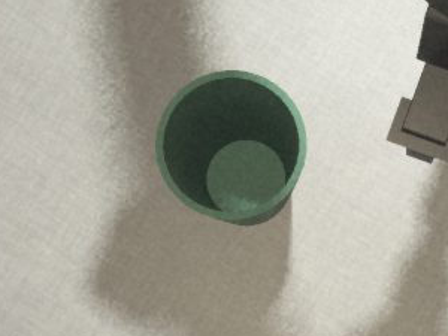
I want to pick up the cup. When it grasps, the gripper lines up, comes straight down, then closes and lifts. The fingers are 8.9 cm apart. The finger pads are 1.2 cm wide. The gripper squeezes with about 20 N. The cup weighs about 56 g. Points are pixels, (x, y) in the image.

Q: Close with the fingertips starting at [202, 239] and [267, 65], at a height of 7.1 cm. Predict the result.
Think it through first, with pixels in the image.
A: Way in: clear.
The fingers overlap it by 1.9 cm from their tips.
Width at the pads: 6.8 cm
Once gripped, the pads press on it head-on.
Weight: about 56 g
Center of mass: [239, 164], 0.3 cm horizontally from the middle of where it's gripped
The pads can hold that.
Answer: It's held firmly, and lifts cleanly.
